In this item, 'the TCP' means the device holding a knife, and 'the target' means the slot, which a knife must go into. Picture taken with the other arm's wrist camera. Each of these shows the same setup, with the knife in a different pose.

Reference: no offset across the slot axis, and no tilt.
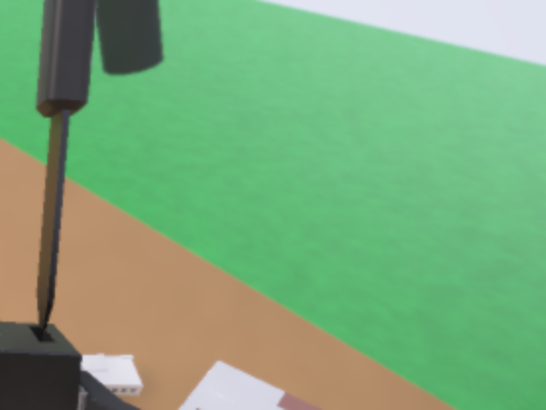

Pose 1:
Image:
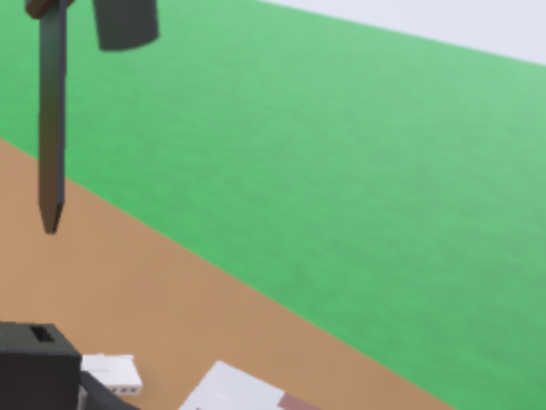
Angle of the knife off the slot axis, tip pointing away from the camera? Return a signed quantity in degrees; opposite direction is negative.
-0.3

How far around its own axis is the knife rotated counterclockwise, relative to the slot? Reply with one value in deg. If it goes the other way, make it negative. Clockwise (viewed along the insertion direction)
+6.7

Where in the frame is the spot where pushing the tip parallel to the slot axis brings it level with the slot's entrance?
(42, 333)
